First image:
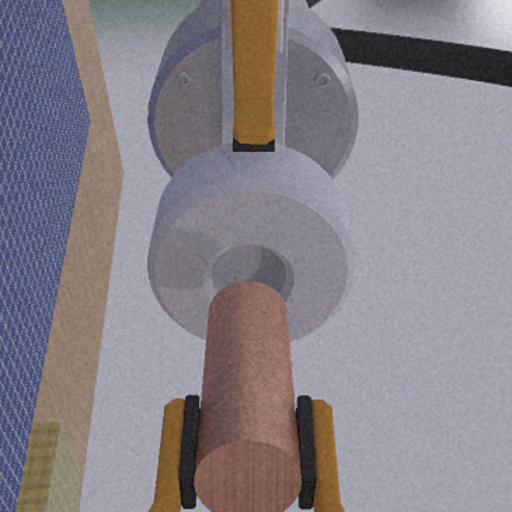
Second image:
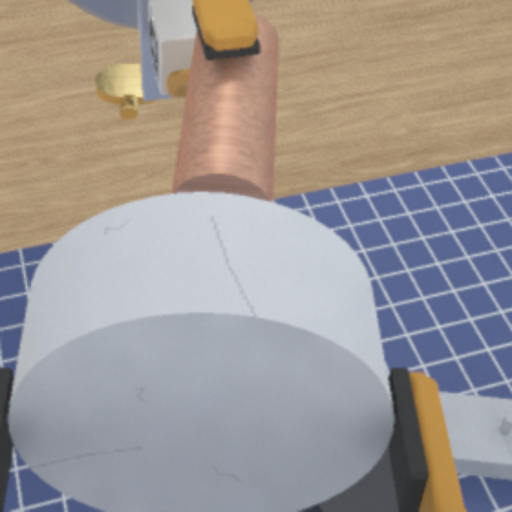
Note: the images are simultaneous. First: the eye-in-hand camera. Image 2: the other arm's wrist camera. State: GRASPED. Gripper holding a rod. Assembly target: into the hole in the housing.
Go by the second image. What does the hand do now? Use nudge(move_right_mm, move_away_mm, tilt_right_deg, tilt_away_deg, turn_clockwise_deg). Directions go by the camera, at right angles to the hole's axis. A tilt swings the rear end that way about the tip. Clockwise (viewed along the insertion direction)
nudge(-5.0, -0.2, -5, 0, 0)
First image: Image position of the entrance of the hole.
(248, 280)
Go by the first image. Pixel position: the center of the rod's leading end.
(247, 315)
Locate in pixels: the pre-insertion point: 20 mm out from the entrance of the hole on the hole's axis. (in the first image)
(248, 340)
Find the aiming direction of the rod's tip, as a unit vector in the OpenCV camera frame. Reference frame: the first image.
[-0.01, -0.36, 0.93]
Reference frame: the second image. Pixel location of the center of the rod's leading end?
(220, 209)
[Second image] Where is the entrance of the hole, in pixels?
(188, 302)
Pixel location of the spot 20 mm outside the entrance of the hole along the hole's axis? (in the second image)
(190, 199)
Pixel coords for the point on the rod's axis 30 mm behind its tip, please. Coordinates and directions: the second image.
(232, 87)
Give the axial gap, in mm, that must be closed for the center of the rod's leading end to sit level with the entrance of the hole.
18.0 mm
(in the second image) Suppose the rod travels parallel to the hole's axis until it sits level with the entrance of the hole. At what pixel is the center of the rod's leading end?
(223, 303)
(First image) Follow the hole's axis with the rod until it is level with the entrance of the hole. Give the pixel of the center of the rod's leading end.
(248, 263)
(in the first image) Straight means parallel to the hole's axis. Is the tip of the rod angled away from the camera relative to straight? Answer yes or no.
yes
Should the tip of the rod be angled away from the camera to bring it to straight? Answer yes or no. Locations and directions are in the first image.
no
